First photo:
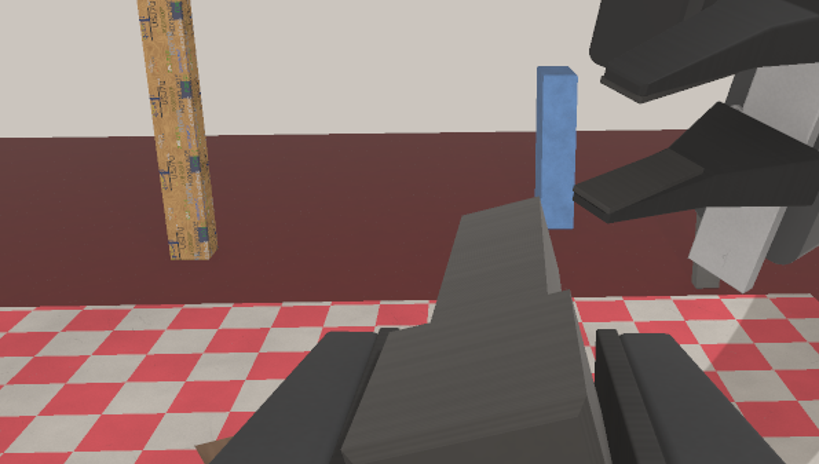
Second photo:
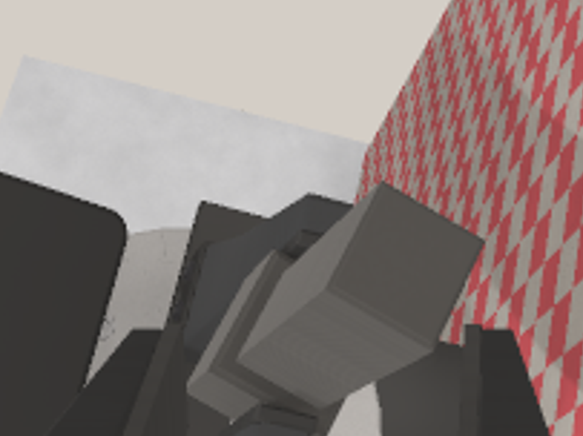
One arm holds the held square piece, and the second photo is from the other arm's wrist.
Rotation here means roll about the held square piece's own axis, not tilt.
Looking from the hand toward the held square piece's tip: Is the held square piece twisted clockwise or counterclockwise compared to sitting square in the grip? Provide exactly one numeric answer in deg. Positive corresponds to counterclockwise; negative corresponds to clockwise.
+15.1
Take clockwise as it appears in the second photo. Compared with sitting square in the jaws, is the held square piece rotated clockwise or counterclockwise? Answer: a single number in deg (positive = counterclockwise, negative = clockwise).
-15.1
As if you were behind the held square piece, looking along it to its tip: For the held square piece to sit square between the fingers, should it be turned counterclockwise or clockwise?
clockwise
